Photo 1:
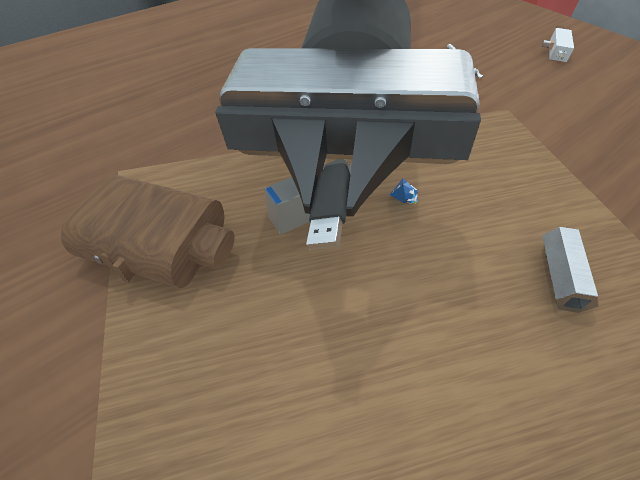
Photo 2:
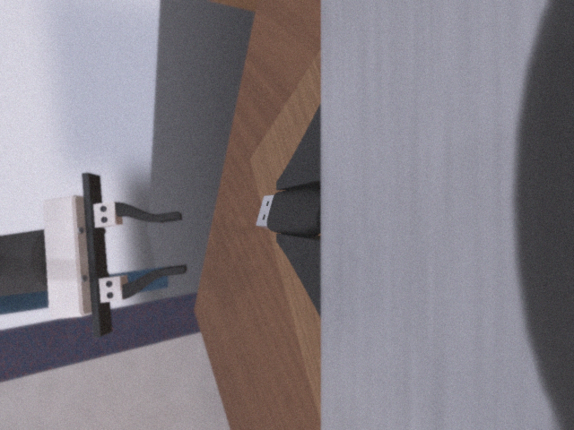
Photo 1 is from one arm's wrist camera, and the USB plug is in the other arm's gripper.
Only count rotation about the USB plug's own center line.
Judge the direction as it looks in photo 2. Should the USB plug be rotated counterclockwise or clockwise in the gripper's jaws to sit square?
Counterclockwise
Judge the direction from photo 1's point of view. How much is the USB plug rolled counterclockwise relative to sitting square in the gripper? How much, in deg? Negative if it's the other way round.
+16.7
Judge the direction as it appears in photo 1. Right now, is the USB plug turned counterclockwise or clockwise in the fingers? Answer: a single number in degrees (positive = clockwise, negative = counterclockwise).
-16.7
